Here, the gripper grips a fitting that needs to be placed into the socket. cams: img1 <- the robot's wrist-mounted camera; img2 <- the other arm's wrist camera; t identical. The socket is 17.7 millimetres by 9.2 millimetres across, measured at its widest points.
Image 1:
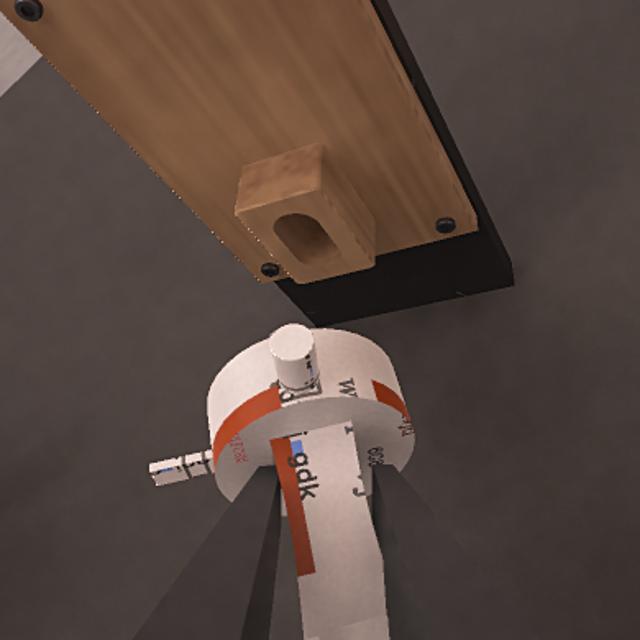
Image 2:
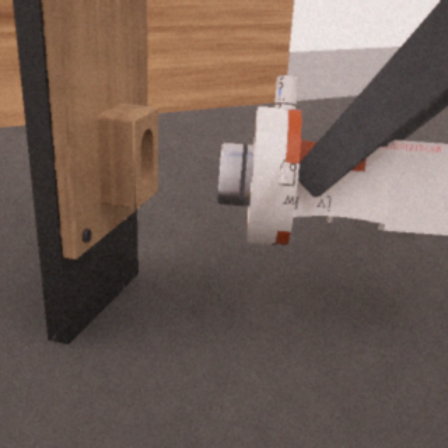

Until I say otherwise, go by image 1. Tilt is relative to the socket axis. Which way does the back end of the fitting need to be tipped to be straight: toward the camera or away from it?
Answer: The back end needs to be tipped away from the camera.
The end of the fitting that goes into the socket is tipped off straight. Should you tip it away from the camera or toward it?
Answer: toward
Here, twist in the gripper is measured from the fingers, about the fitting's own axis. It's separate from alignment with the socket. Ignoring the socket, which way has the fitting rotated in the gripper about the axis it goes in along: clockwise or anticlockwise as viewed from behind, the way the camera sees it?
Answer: anticlockwise
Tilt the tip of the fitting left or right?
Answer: Right
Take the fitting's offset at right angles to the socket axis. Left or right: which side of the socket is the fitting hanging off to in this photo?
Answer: left
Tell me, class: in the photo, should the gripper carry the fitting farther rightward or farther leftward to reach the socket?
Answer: It should carry it farther rightward.
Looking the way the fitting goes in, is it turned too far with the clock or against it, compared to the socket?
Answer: With it
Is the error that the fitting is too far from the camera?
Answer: Yes
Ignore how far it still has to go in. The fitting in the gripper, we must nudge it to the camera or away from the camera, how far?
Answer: To the camera, 1.5 mm.
